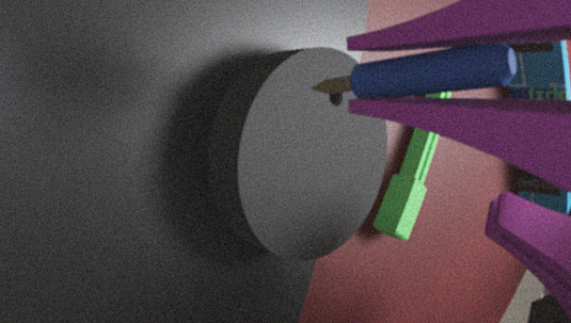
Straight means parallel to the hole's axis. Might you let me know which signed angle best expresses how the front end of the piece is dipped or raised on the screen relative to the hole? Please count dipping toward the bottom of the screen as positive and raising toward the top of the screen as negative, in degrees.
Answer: +5°
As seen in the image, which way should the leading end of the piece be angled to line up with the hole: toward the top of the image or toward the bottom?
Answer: top
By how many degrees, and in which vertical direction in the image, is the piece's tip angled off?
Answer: 5° down
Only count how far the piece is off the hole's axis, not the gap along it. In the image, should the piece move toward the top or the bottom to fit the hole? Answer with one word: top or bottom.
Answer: bottom
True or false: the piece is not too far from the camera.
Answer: True
